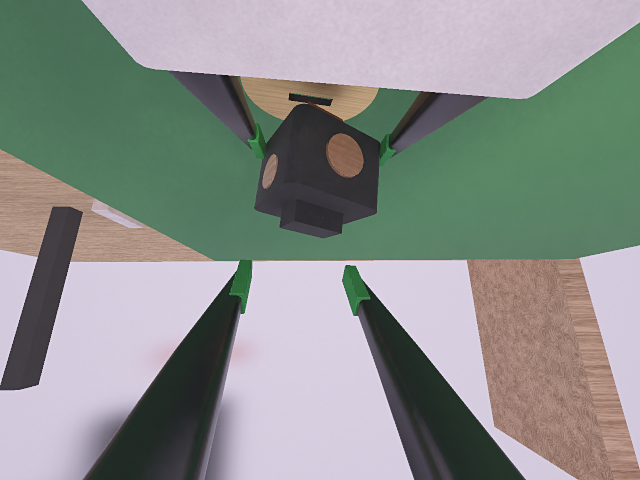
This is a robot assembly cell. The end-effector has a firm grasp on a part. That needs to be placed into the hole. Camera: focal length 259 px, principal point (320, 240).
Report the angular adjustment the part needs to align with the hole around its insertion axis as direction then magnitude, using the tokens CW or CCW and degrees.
CCW 20
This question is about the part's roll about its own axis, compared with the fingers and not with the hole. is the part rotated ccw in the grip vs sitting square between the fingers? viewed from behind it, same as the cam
no
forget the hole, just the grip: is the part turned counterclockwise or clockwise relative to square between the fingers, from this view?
clockwise
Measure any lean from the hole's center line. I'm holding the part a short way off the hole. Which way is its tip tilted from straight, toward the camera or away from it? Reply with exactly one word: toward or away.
away
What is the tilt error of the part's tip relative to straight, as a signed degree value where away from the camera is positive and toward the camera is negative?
+7°
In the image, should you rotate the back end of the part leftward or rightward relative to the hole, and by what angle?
Rightward, 4°
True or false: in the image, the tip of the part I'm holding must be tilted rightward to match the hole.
False
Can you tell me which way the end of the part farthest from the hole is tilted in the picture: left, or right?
Left
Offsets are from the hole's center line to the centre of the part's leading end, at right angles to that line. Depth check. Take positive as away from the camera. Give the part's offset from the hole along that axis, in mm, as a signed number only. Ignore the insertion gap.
+1.8
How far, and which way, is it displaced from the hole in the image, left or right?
8.9 mm right
